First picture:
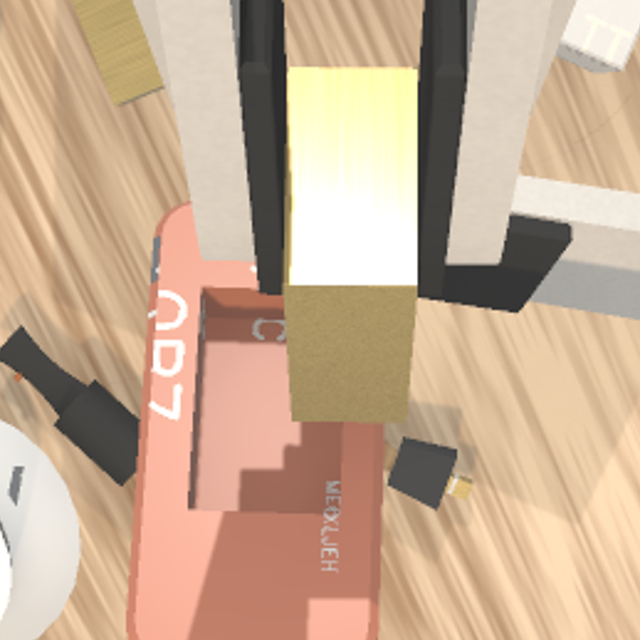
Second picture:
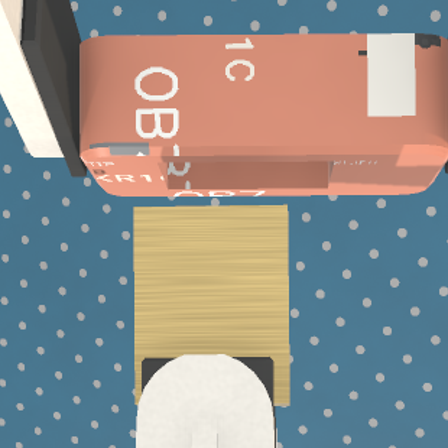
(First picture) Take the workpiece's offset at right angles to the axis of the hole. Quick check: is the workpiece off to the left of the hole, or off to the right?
It's off to the right.
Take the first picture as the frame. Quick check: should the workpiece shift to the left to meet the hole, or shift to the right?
It should shift to the left.
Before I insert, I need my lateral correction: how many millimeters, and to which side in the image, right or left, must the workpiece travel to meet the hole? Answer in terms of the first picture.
8.3 mm, left
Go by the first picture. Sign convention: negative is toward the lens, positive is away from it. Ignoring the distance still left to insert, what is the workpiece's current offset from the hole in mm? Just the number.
3.8
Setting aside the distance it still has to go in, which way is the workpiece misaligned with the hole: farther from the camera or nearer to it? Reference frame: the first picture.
Farther
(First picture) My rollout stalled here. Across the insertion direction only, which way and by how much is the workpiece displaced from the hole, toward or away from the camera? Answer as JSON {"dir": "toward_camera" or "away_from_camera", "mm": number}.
{"dir": "away_from_camera", "mm": 3.8}
